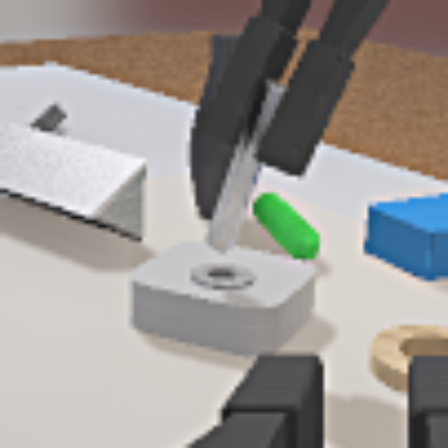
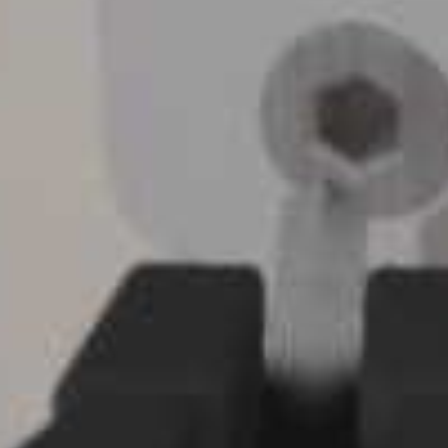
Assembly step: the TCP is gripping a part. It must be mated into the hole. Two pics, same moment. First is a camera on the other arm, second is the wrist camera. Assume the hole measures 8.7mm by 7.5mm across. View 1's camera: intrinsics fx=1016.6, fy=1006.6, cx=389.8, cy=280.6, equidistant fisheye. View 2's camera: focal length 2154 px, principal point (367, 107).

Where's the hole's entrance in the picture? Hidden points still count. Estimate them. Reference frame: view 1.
(222, 273)

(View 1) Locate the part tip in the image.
(218, 246)

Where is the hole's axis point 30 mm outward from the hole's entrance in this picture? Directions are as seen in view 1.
(229, 172)

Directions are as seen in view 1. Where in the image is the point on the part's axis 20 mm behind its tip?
(240, 183)

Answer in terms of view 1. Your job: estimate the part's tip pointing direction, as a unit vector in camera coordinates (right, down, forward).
[-0.37, 0.85, 0.37]

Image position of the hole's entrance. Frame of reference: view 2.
(355, 126)

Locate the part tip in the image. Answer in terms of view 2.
(325, 219)

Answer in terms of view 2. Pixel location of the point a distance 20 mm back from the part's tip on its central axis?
(318, 330)

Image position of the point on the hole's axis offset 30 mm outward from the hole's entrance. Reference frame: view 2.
(245, 280)

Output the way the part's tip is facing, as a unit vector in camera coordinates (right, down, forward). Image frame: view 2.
[0.01, -0.38, 0.93]

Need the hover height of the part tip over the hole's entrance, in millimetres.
9.6

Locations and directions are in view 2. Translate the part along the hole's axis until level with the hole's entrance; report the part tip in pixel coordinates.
(357, 172)

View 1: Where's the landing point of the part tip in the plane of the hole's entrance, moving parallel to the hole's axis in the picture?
(216, 278)

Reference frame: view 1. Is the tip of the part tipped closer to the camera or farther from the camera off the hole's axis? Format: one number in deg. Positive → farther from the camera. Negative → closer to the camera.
+5

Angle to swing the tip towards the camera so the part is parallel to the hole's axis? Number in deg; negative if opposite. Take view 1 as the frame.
+5

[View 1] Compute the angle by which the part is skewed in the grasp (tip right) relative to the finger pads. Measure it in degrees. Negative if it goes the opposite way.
0

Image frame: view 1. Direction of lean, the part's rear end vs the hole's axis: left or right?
right

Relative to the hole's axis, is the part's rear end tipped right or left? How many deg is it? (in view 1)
14° right

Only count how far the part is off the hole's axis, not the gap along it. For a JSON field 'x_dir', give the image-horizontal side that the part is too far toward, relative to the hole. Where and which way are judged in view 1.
left

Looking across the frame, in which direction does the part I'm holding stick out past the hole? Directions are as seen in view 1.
To the left.

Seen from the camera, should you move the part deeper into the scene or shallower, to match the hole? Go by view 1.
Deeper

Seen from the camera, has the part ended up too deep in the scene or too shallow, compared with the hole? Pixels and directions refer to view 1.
Too shallow
